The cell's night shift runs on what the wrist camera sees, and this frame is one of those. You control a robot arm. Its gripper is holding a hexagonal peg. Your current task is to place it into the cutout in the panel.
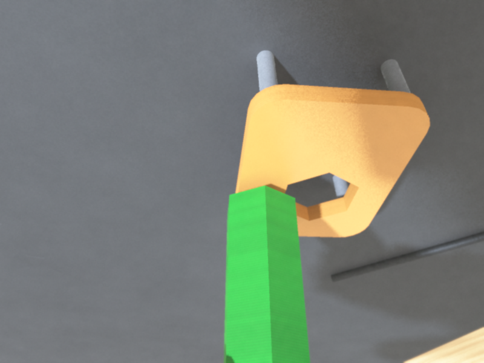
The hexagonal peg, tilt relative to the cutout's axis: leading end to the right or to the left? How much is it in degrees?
2° right

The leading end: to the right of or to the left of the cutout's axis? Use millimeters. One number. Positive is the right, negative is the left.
-18.9

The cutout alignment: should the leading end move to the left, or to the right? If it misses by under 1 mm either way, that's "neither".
Right

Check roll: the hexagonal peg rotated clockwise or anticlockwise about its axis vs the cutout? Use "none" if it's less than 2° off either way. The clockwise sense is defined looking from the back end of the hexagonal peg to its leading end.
none

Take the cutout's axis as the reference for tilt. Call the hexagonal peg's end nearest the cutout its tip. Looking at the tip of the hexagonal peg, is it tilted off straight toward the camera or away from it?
Toward

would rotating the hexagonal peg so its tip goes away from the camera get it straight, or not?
yes

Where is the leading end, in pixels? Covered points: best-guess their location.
[260, 206]

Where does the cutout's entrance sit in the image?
[318, 198]

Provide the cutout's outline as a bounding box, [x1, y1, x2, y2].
[281, 174, 357, 219]

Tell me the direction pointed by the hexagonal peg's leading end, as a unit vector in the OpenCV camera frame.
[0.00, -0.81, 0.59]

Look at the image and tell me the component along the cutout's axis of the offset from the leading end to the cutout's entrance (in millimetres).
2.5

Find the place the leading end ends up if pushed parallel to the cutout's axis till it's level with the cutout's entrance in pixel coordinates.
[259, 200]

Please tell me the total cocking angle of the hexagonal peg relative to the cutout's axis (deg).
3
